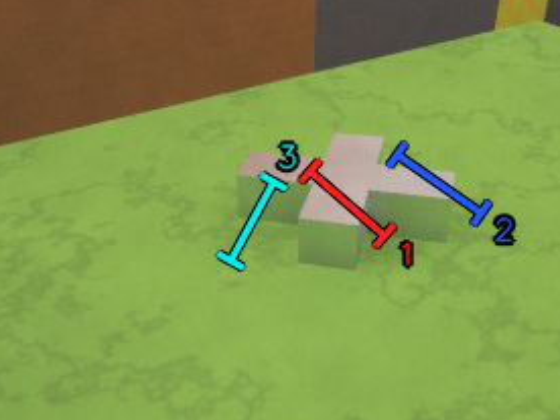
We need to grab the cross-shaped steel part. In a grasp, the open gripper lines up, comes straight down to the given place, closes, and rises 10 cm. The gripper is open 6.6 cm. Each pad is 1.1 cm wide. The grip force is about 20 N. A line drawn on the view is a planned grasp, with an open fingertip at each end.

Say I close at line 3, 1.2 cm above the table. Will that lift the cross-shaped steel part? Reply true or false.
false
